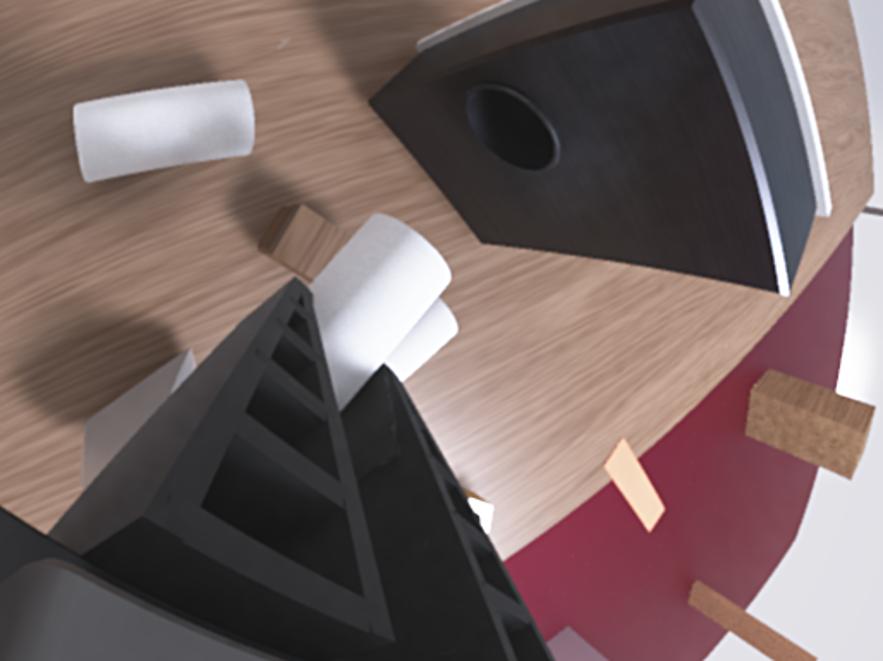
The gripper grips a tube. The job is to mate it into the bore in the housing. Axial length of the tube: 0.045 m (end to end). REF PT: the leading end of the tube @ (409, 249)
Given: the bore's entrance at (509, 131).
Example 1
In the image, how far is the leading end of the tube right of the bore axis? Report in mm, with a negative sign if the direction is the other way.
1
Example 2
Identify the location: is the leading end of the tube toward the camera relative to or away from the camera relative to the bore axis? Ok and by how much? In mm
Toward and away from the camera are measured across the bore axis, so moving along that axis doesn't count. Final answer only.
0 mm
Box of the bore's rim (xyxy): [466, 89, 554, 170]
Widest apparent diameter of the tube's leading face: 101 px
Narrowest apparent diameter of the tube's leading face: 32 px
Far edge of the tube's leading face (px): (399, 260)
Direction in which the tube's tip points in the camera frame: [0.65, -0.76, 0.06]
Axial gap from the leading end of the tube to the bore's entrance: 41 mm
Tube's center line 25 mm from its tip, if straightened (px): (333, 337)
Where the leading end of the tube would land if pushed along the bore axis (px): (510, 133)
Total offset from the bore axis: 1 mm
